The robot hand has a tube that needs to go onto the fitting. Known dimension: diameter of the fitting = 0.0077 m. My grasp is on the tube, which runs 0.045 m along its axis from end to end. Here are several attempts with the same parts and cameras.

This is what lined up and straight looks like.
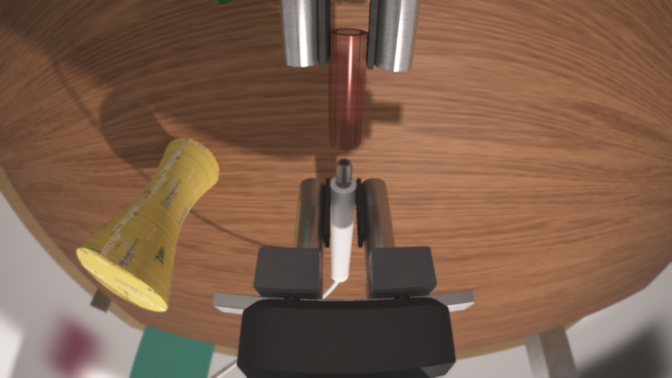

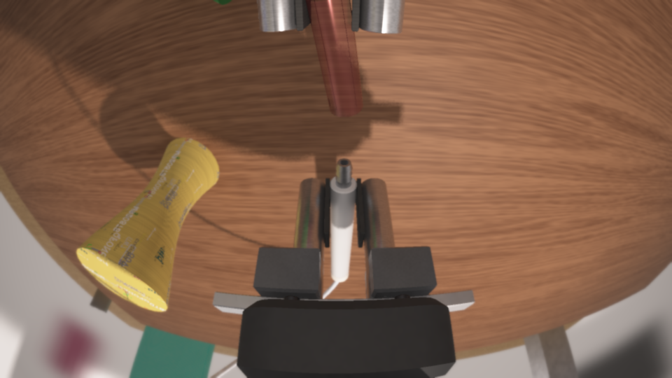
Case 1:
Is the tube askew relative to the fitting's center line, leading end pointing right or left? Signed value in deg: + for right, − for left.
8

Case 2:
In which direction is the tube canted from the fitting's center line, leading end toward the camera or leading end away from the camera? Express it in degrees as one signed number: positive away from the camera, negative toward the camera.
11

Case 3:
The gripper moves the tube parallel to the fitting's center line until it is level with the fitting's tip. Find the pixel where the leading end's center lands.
(344, 157)

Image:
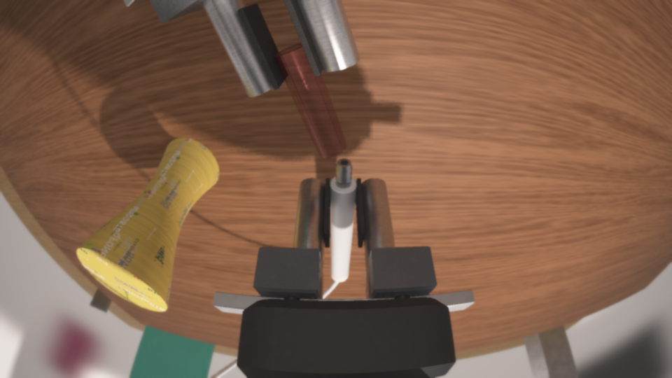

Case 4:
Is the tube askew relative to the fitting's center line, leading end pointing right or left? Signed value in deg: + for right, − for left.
18

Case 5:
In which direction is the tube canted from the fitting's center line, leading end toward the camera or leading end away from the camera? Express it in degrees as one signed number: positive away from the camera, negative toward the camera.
-2

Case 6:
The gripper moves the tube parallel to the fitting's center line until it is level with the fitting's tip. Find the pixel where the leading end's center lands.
(332, 161)

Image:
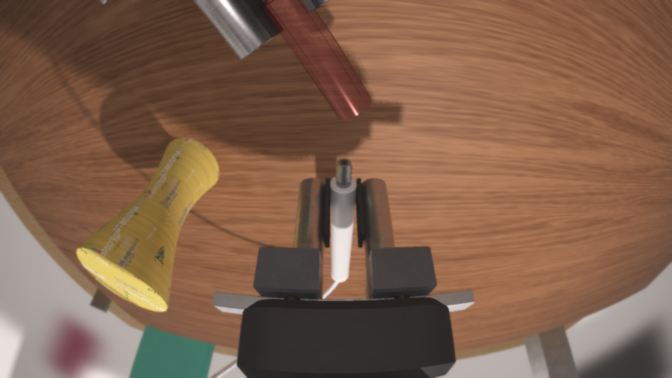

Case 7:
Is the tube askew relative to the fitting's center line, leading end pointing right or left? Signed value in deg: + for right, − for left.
32

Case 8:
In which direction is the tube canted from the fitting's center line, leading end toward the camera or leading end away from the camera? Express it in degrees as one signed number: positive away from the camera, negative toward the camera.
-4

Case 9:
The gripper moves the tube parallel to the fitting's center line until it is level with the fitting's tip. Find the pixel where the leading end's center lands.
(351, 177)
